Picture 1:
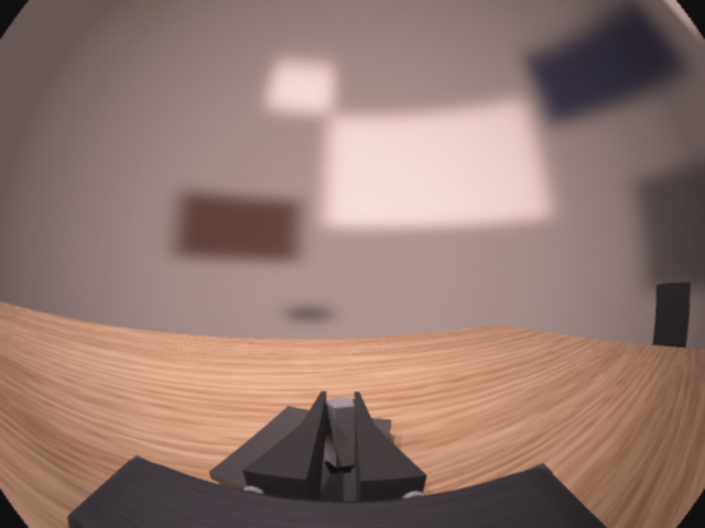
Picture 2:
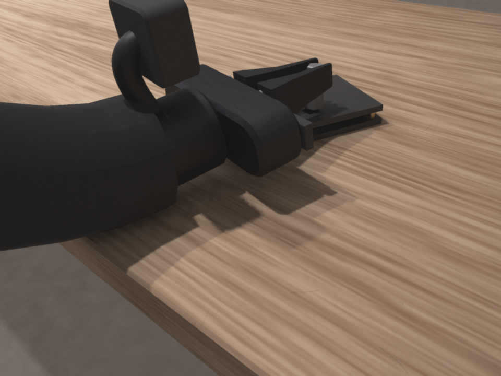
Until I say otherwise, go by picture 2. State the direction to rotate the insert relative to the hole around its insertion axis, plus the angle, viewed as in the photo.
clockwise, 14°
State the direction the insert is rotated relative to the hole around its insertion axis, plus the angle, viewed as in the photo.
counterclockwise, 14°
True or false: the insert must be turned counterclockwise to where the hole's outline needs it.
False
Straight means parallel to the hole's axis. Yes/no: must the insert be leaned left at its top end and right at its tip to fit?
yes
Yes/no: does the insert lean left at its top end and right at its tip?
no
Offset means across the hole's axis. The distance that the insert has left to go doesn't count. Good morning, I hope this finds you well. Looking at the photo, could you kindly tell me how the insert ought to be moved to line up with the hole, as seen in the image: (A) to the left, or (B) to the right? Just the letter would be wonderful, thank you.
A
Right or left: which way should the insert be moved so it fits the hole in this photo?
left
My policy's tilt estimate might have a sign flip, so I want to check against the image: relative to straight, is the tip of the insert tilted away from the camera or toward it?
The tip is tilted toward the camera.
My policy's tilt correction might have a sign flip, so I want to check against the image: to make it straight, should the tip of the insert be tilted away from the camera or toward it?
The tip should be tilted away from the camera.
